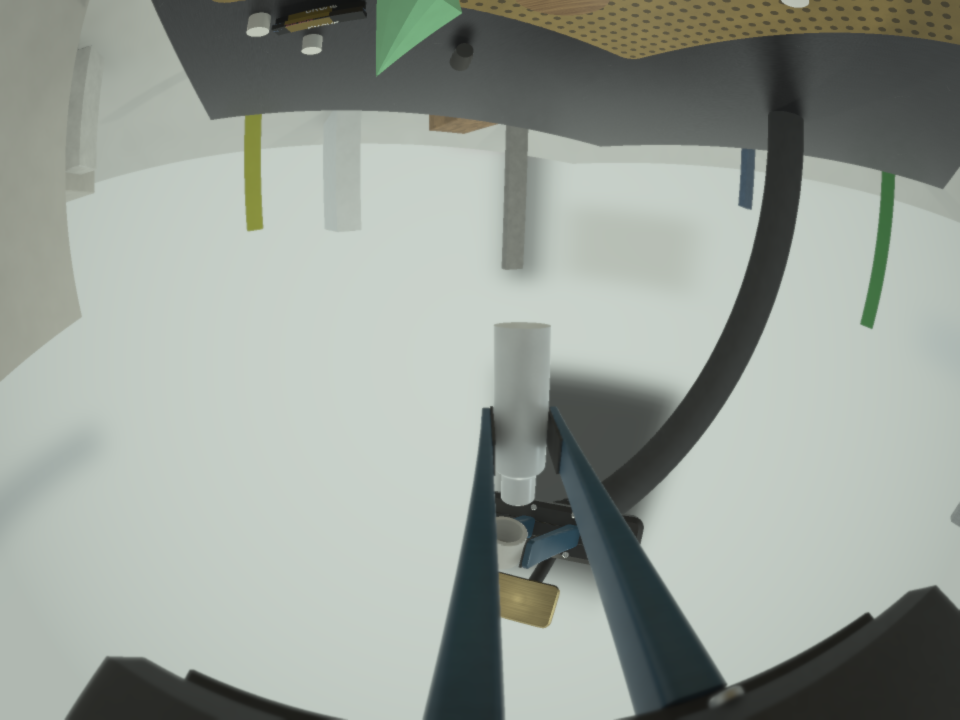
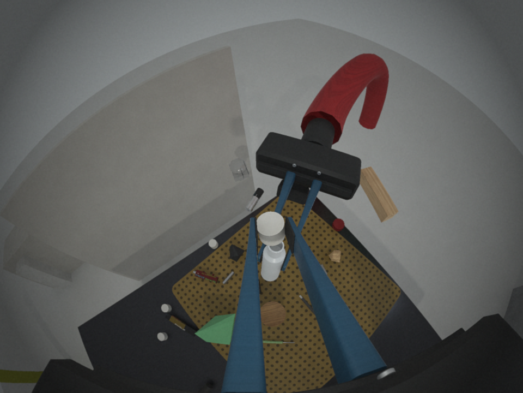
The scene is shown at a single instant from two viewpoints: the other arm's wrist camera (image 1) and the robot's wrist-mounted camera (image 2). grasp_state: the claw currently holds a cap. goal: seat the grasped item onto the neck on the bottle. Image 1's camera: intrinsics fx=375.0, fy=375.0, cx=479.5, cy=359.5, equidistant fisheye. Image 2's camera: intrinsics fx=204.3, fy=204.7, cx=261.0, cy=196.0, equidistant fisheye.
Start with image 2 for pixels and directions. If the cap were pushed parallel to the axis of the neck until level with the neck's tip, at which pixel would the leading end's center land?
(270, 245)

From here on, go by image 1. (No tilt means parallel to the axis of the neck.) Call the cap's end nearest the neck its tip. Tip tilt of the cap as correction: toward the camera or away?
As correction, the tip should be tilted 3° away from the camera.

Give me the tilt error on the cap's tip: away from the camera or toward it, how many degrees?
Toward the camera, 3°

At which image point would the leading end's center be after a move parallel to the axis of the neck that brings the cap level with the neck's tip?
(506, 494)

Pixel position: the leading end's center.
(505, 530)

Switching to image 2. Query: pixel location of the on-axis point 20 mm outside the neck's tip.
(278, 234)

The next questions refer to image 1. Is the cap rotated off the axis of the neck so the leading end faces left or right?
right

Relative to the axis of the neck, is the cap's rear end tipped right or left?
left

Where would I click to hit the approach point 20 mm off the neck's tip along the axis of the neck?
(515, 531)

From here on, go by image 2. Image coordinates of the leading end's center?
(272, 234)

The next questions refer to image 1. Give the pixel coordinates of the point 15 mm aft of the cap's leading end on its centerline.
(499, 551)

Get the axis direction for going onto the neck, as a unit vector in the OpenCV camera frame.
[-0.01, -0.98, -0.21]

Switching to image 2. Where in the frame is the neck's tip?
(276, 245)

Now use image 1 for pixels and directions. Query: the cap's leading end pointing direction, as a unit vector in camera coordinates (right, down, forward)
[0.15, -0.95, -0.28]

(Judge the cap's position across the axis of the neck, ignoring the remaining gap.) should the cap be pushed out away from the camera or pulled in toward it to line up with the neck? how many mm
pulled in toward the camera, 2.1 mm

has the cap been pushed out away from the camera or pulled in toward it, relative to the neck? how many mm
pushed out away from the camera, 2.1 mm

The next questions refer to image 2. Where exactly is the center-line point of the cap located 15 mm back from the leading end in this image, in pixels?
(270, 224)

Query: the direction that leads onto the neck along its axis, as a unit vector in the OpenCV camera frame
[-0.04, 0.65, 0.76]

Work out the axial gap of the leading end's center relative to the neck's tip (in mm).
20.9 mm

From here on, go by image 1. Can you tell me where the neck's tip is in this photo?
(517, 497)
